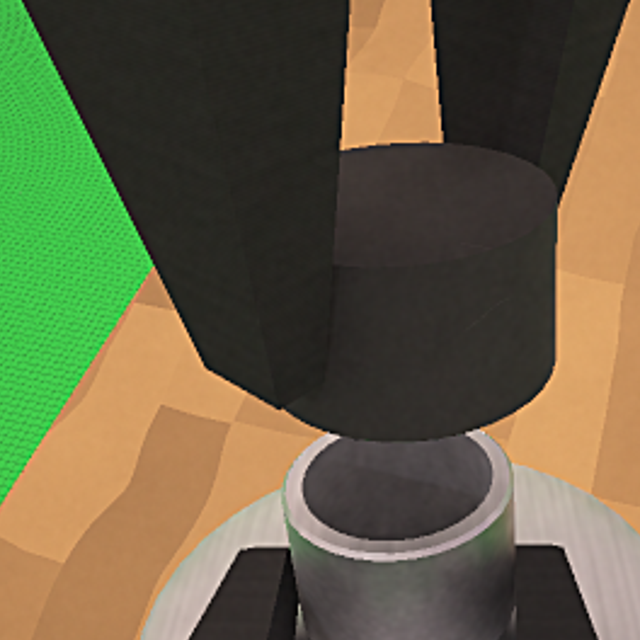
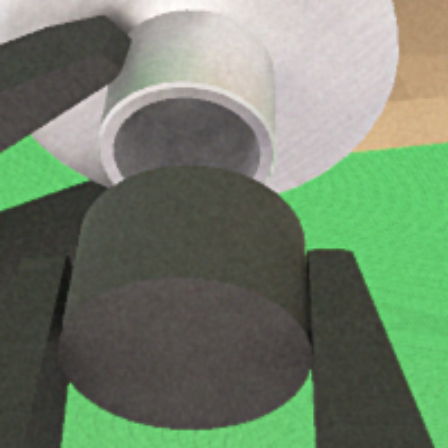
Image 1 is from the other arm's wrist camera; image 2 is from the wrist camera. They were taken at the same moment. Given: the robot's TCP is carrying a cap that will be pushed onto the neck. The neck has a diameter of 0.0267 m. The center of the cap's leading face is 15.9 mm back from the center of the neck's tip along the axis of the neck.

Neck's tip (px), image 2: [186, 154]
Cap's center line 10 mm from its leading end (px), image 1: [405, 274]
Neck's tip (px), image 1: [397, 476]
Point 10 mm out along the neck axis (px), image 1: [390, 404]
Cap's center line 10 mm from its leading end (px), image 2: [189, 304]
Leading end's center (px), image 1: [411, 358]
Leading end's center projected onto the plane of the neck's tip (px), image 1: [421, 476]
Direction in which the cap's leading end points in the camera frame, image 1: [0.03, 0.85, 0.53]
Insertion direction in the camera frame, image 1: [0.03, 0.85, 0.53]
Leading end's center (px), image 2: [193, 245]
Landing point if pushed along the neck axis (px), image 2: [198, 165]
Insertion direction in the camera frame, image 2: [0.01, -0.62, 0.78]
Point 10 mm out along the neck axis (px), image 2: [182, 203]
